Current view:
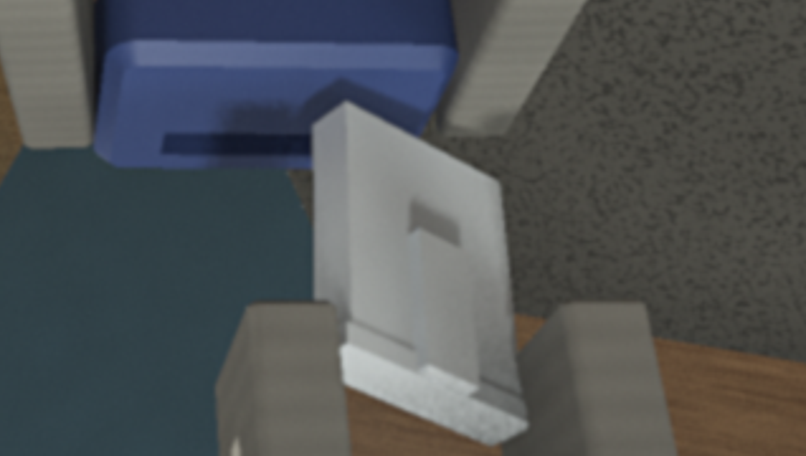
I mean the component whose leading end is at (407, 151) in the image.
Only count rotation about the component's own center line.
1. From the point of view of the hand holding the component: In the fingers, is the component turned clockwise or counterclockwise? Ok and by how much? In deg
31 deg clockwise
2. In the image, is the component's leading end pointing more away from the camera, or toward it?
Away
